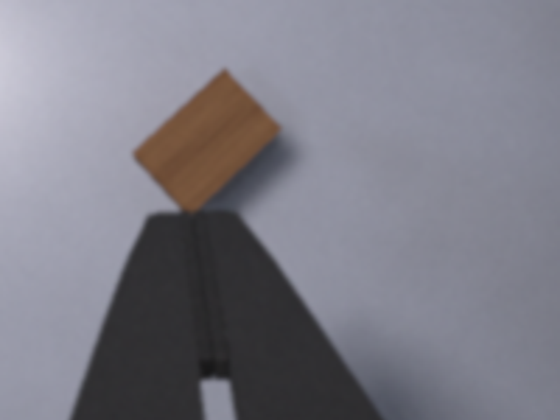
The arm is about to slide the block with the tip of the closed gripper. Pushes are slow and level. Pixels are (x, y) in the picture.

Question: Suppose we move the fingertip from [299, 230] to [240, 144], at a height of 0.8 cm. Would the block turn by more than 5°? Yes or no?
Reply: Yes

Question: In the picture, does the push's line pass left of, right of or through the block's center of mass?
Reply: Right of it

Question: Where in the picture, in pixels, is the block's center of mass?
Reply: [204, 144]

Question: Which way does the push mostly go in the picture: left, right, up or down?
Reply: up
